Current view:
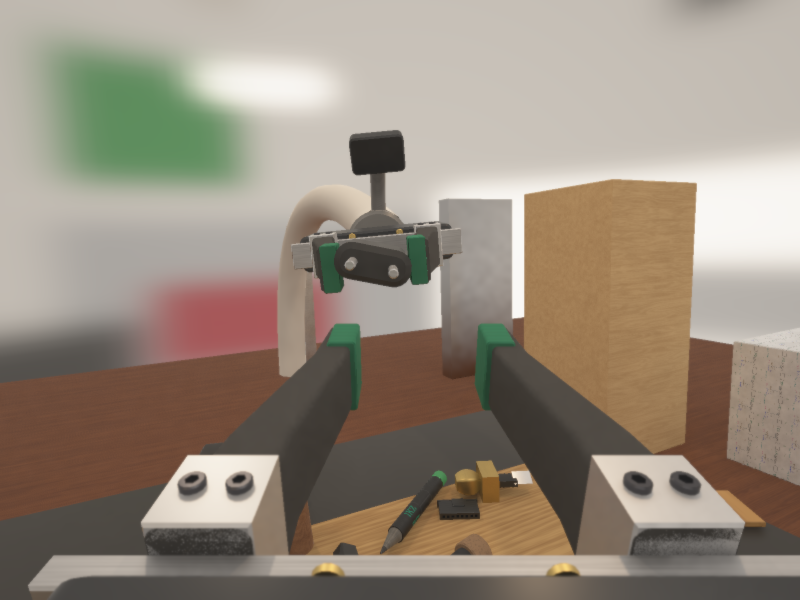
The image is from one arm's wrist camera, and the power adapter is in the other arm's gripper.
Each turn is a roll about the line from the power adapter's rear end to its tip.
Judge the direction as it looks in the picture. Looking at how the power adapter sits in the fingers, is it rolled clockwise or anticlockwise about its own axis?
Clockwise

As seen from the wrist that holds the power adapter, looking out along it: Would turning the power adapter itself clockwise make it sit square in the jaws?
Yes

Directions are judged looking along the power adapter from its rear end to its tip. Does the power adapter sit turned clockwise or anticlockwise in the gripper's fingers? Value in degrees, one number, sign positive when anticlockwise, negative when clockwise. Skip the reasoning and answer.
+17

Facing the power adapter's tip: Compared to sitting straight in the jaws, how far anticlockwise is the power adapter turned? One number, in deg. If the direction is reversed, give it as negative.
-17

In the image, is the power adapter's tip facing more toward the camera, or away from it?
Toward
